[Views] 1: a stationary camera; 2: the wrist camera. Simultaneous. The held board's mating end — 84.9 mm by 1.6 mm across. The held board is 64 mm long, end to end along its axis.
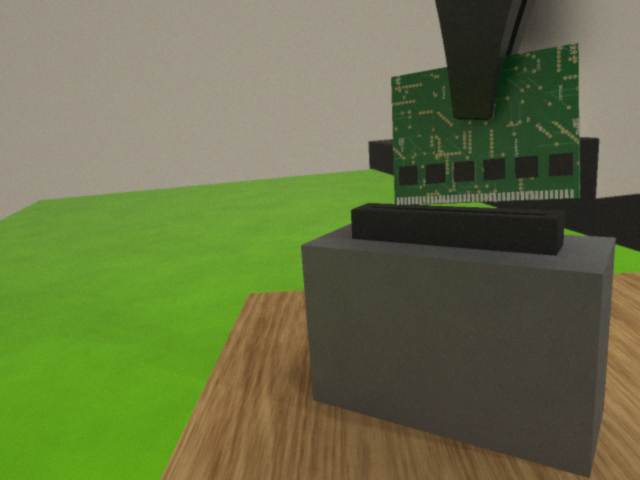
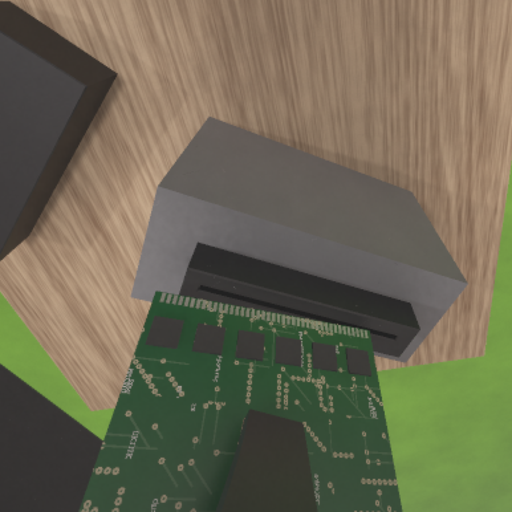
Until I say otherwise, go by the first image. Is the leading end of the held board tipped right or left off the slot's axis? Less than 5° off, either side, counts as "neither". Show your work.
Leading end at (478, 202)
30 mm back along its center line: (477, 137)
If it were straight, that would be at (479, 136)
The difference has a component of 1.3 px left
At about 2.29 px/mm, that's 1.3 / 2.29 = 0.6 mm
Its back end leans asin(0.6 / 30) = 1° that way, so its leading end points right
So: neither
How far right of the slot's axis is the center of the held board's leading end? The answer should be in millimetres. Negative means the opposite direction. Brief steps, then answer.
Leading end at (478, 202), slot at (450, 210)
Gap along the axis ≈ 4.8 mm
Pushed straight in, it lands at (478, 212)
Its miss has a component of 28.5 px right
Scale that way ≈ 2.18 px/mm
Offset = 28.5 / 2.18 = 13.1 mm
So: 13.1
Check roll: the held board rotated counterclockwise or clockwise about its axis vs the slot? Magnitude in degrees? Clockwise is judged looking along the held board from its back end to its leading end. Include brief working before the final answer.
Across its leading end, its midline runs from (399, 205) to (574, 198)
Matched to the slot, that would run from (399, 205) to (574, 198)
So it's rolled about 0°
So: 0°
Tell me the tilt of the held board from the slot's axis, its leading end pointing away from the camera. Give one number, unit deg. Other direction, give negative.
-11
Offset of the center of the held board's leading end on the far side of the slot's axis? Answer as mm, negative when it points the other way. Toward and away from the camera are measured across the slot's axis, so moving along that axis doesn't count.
-5.9
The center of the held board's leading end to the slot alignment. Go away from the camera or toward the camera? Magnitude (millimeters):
Away, 5.9 mm
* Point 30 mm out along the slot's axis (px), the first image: (449, 147)
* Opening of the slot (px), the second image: (304, 315)
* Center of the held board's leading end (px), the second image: (271, 313)
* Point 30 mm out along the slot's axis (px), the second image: (306, 384)
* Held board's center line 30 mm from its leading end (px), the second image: (268, 397)
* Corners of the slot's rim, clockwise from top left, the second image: (203, 286), (395, 336), (392, 339), (201, 291)
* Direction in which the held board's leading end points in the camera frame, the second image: [-0.06, -0.63, 0.77]
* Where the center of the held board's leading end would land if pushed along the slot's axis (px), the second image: (272, 303)
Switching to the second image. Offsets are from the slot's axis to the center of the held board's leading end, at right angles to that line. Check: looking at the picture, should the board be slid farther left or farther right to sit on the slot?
Farther right
